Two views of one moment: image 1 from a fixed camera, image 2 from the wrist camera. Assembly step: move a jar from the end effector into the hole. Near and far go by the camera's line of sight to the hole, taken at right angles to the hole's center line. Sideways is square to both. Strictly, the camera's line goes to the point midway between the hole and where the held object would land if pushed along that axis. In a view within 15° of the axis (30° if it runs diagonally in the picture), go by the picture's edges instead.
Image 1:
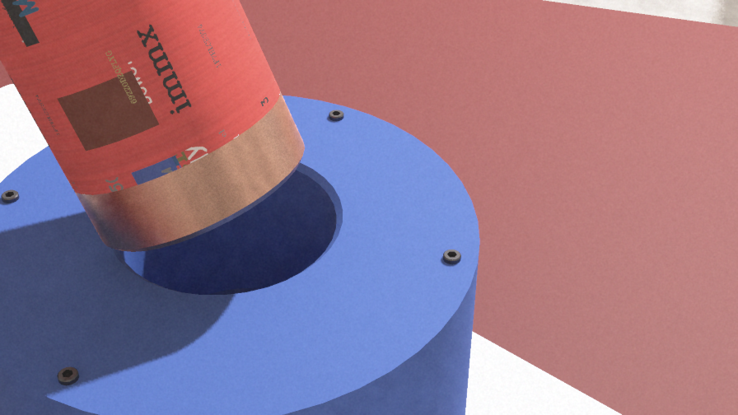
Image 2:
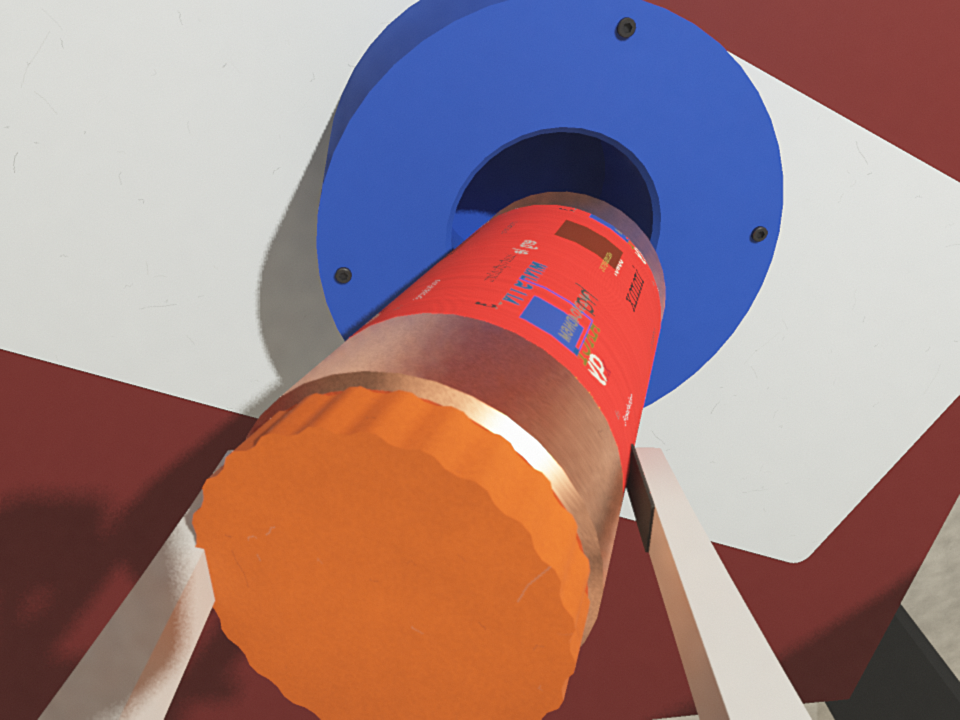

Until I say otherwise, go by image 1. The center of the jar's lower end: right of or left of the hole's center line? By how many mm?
Left, 5.4 mm

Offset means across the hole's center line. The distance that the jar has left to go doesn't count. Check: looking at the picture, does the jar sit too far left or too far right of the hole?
Too far left

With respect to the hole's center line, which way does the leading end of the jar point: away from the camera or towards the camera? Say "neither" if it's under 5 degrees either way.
Towards

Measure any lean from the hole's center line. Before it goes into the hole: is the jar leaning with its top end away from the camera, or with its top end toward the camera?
away

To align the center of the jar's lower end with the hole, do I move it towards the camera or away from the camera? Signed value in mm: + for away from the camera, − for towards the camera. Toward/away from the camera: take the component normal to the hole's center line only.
10.0

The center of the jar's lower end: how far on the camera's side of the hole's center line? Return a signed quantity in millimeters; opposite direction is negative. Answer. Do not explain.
10.0

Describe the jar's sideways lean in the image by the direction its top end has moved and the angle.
Left, 19°

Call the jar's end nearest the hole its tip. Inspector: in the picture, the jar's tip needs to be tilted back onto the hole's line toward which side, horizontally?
Left

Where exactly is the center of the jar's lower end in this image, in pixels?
[206, 194]

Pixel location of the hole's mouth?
[226, 216]

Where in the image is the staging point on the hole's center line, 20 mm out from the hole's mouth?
[221, 164]

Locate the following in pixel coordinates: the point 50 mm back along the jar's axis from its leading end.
[127, 39]

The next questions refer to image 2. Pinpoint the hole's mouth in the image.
[554, 238]

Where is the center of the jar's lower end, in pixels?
[562, 291]

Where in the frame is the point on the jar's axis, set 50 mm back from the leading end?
[524, 355]

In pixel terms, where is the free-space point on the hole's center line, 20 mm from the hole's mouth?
[568, 263]

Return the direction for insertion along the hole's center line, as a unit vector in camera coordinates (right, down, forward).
[-0.14, -0.53, 0.83]

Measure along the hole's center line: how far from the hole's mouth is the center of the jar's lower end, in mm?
16.7 mm

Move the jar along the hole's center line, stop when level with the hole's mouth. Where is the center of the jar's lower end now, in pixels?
[551, 269]

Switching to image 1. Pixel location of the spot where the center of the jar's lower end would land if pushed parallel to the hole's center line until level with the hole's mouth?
[211, 238]

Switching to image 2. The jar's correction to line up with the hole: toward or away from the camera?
Toward

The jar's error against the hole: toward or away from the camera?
Away
